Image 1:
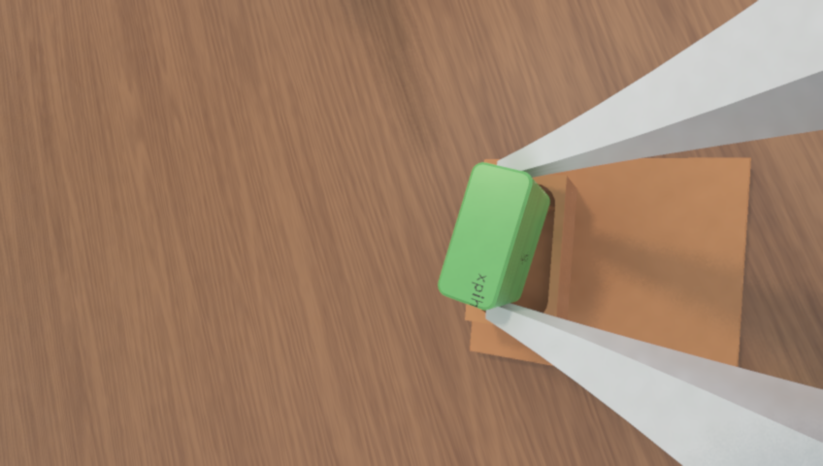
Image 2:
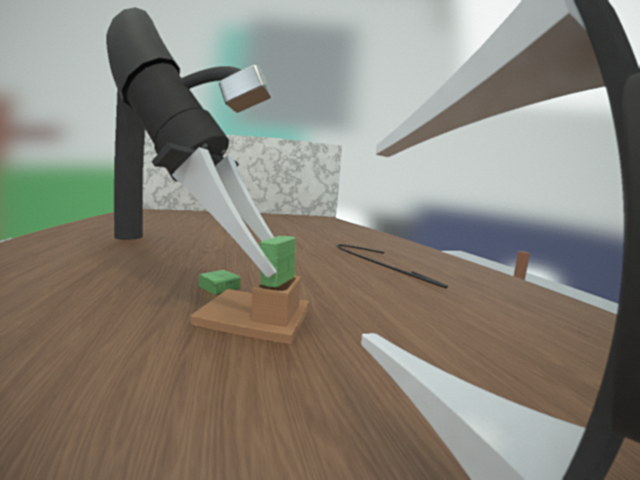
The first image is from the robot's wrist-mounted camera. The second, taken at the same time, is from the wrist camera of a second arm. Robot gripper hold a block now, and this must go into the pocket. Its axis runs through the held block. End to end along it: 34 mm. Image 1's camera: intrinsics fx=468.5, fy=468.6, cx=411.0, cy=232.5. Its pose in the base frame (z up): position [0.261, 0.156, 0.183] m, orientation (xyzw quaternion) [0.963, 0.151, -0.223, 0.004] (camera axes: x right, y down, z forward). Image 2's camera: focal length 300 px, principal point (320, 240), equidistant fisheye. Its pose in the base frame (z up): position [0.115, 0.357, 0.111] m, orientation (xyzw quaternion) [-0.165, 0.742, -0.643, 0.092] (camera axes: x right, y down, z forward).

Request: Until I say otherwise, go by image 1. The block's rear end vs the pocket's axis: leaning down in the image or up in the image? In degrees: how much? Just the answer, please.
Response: Up, 1°

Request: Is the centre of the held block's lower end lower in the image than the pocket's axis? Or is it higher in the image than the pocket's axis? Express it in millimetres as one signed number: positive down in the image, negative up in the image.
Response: -2

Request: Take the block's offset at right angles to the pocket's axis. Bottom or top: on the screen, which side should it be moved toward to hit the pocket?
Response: bottom

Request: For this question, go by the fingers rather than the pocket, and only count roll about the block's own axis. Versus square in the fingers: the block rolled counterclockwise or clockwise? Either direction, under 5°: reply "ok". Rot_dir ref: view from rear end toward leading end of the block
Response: Clockwise

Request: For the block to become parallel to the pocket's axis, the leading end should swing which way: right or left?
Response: Right

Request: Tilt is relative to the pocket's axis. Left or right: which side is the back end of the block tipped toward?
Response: Right

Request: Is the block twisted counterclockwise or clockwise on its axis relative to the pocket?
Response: Clockwise

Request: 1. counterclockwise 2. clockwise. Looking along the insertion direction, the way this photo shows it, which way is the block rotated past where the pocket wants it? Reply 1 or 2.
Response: 2
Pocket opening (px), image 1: (513, 250)
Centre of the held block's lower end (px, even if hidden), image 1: (511, 242)
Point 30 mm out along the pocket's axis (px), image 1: (486, 247)
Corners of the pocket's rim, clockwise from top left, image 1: (483, 182), (556, 183), (546, 323), (473, 312)
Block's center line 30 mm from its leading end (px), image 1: (487, 236)
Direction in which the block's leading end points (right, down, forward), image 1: [0.40, 0.08, 0.91]
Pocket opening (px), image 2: (278, 282)
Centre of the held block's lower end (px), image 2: (278, 280)
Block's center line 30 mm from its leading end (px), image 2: (278, 244)
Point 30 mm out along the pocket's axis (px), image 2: (280, 246)
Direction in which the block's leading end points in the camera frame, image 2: [-0.04, 0.98, 0.17]
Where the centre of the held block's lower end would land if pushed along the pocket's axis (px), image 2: (278, 283)
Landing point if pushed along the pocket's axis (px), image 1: (512, 243)
